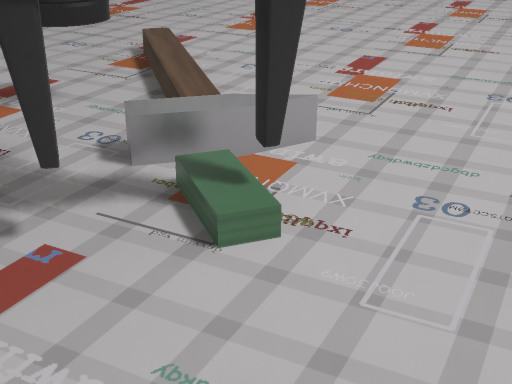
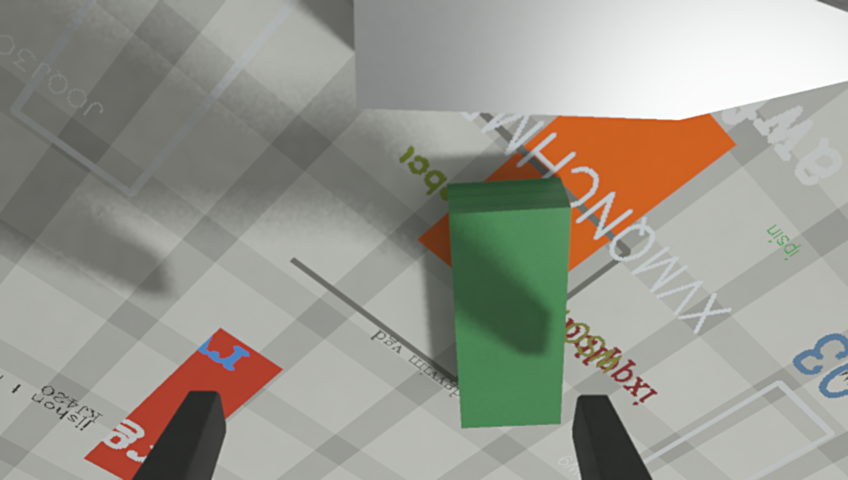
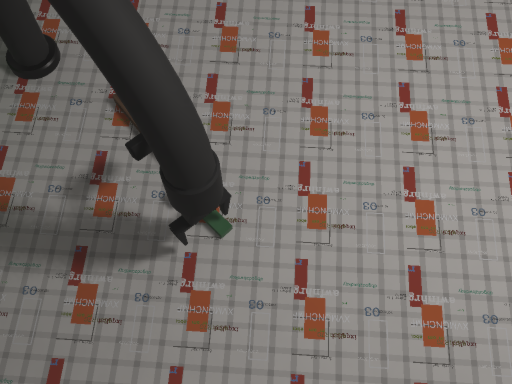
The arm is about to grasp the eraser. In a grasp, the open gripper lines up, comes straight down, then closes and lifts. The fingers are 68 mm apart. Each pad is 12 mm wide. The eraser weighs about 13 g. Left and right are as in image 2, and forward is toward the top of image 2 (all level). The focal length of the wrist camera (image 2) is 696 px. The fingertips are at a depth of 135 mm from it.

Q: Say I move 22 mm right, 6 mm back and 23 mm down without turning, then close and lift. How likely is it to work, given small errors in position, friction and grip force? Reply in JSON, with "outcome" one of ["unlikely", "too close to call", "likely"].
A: {"outcome": "likely"}

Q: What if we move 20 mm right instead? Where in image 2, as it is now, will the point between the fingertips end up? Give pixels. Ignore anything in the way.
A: [502, 412]
